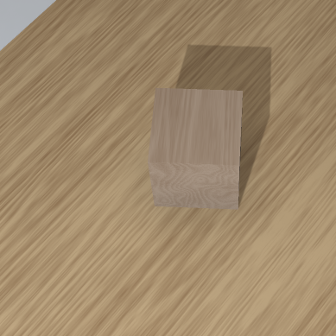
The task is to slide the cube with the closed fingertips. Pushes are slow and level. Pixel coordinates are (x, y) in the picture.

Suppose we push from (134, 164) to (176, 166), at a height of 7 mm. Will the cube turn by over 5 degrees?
No.
